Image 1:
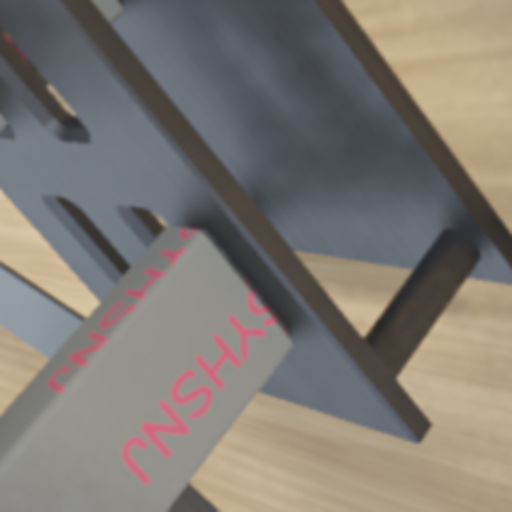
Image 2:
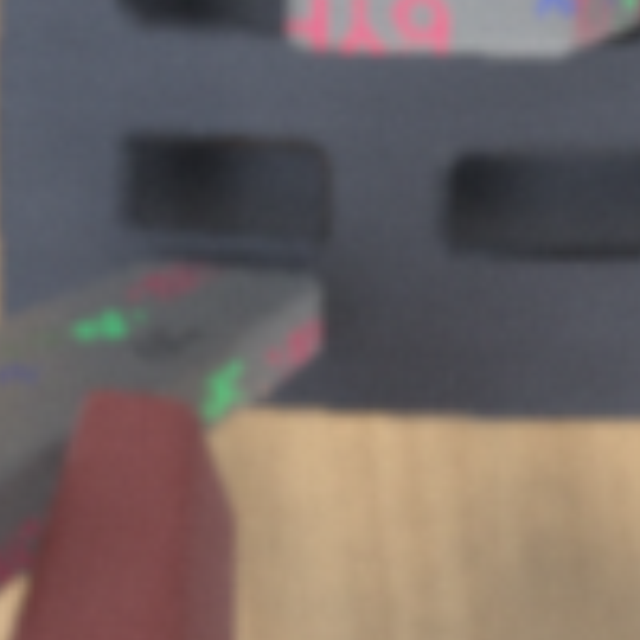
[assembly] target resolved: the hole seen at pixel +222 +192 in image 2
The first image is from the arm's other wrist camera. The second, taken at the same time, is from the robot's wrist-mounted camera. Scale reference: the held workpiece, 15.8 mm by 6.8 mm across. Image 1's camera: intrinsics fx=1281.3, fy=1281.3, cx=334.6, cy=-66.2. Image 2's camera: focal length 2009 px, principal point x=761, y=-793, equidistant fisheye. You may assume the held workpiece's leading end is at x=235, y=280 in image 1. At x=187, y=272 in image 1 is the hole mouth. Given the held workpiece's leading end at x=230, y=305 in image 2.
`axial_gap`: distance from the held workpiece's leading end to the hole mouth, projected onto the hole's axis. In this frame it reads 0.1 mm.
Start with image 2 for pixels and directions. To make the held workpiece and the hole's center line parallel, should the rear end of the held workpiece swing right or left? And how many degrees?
0°

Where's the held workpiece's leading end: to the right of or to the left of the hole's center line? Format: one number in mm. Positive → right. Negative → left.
+0.8

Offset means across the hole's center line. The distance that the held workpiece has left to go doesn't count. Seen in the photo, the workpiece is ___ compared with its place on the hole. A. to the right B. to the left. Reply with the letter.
A

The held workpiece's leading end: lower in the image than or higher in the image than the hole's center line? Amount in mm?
Lower, 10.0 mm

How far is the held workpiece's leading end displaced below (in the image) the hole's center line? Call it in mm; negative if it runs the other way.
+10.0

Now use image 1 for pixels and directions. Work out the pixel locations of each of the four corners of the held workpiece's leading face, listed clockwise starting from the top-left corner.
x=176, y=224, x=206, y=230, x=293, y=336, x=261, y=327

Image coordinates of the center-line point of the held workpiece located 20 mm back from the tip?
x=91, y=455

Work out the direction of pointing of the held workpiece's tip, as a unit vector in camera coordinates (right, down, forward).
[0.59, -0.62, 0.52]

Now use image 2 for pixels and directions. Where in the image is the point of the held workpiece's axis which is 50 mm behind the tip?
x=25, y=422

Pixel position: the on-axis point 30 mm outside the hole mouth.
x=113, y=232

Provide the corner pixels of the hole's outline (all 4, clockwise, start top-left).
x=126, y=140, x=319, y=151, x=321, y=243, x=127, y=230

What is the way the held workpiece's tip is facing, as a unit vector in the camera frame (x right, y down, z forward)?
[0.00, 0.37, 0.93]

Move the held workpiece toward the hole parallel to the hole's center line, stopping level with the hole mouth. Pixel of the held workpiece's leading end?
x=230, y=305

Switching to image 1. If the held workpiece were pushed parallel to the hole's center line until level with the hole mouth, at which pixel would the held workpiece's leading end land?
x=236, y=279

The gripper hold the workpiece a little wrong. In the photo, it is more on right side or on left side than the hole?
Right side

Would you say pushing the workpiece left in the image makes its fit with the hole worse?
No
